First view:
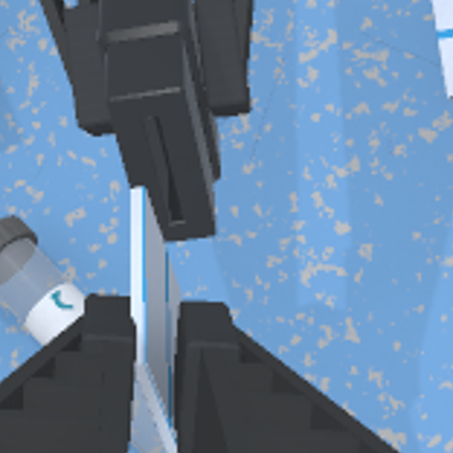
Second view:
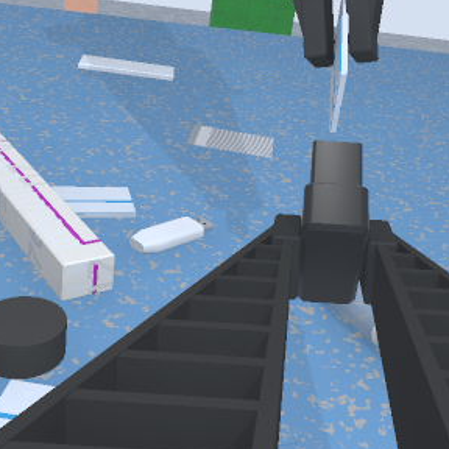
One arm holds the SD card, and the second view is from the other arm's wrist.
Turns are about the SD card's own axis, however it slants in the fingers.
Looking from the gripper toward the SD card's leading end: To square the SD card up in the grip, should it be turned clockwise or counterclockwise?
clockwise
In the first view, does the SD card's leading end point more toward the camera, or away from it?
away
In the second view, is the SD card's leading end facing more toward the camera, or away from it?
toward
